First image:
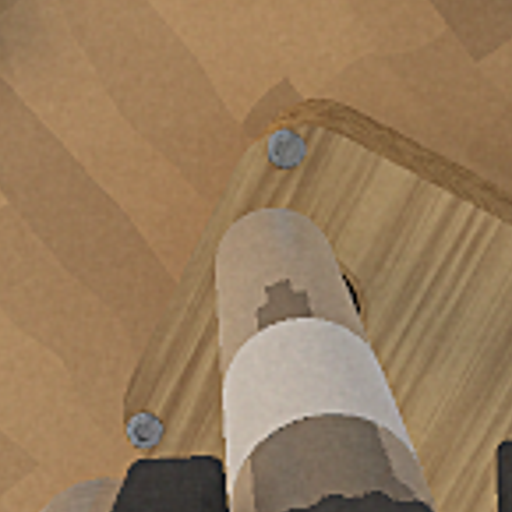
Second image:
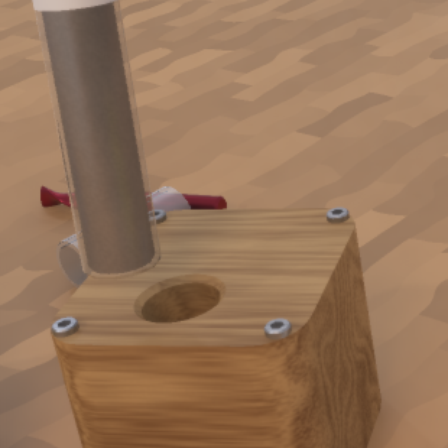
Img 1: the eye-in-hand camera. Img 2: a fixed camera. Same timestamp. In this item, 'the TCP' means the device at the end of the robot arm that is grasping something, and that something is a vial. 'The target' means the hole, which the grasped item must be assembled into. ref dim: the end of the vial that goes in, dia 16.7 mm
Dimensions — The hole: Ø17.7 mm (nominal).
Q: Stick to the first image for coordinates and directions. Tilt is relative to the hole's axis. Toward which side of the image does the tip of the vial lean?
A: Left

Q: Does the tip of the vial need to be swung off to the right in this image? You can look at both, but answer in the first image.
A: Yes.

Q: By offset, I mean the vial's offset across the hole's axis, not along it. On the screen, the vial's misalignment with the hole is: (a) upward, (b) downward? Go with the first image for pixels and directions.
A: (a) upward

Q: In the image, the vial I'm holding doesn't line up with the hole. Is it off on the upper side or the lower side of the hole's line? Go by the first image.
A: upper

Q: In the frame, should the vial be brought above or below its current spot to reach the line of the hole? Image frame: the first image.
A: Below

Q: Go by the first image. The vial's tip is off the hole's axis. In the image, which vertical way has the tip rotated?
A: Up

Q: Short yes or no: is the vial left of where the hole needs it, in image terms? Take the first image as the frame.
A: Yes
